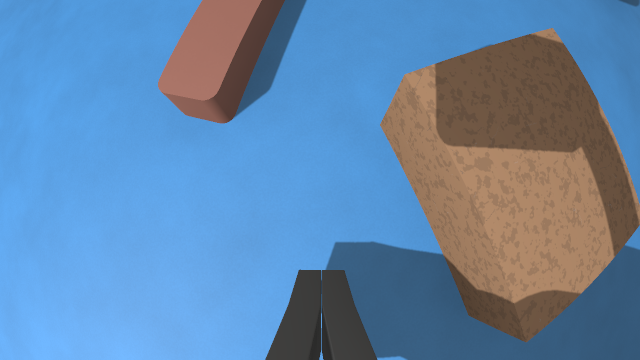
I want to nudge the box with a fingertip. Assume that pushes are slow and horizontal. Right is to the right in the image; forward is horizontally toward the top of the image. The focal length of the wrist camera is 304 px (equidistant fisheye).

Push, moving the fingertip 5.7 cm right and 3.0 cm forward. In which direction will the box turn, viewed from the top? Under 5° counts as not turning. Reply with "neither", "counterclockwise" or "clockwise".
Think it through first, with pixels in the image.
The push goes from [321, 295] to [473, 205].
In the image, it goes mostly right.
The center of mass is at [526, 171]. Projected to the push's height, it's at [514, 176].
The push's line passes through the center of mass.
Pushing right, through the center of mass, slides it with almost no turn.
Answer: neither
